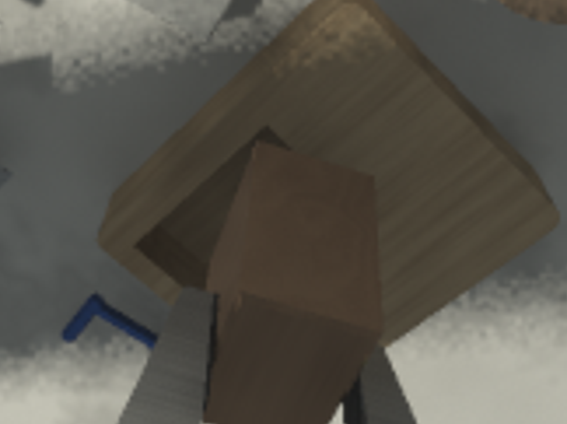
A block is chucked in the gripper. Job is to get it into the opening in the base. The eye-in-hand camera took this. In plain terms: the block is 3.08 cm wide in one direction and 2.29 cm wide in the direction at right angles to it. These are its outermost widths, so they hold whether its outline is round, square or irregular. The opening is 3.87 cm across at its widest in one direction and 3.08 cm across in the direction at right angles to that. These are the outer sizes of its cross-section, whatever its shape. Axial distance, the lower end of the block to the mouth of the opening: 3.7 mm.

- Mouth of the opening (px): (251, 236)
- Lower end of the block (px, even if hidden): (288, 217)
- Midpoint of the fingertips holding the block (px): (279, 321)
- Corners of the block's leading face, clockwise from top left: (260, 143), (367, 175), (313, 284), (216, 255)
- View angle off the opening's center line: 30°
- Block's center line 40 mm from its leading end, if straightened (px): (290, 339)
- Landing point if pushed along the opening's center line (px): (288, 208)

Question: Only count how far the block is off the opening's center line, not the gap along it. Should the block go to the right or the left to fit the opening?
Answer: It should go to the left.

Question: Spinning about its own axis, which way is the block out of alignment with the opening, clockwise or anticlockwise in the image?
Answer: It's out anticlockwise.

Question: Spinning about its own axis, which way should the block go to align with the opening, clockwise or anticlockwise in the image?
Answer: It should go clockwise.

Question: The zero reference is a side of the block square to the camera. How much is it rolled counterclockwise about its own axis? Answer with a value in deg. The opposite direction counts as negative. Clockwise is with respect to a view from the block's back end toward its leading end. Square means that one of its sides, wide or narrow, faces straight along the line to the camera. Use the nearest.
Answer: -16

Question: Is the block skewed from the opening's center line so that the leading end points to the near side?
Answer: Yes

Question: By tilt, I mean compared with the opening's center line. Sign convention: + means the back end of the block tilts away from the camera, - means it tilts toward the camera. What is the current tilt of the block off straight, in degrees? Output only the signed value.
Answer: +8

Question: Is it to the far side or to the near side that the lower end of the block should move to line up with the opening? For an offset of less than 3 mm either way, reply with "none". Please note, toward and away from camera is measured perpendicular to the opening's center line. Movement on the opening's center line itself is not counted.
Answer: Far side

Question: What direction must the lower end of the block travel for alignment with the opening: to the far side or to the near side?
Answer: Far side
